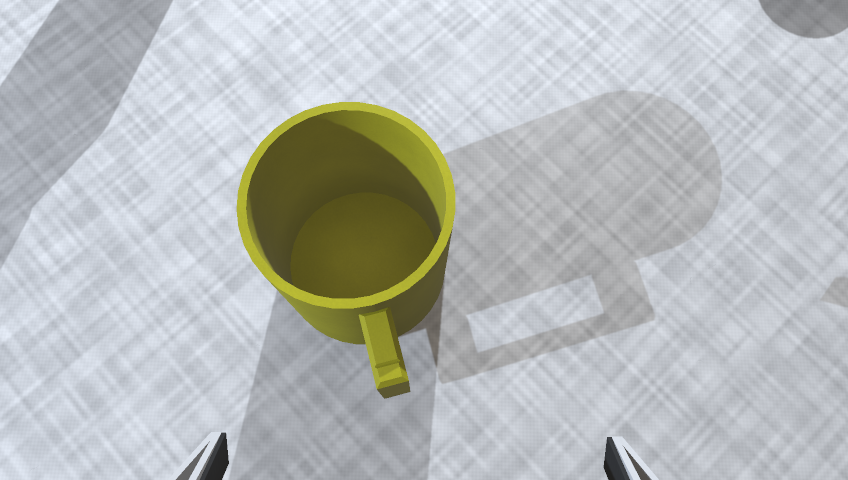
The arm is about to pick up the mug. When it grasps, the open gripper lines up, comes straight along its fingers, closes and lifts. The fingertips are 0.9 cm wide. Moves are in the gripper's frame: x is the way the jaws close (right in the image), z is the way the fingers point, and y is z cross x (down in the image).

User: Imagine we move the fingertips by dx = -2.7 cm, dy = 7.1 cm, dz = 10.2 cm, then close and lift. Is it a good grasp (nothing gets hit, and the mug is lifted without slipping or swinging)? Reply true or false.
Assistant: false
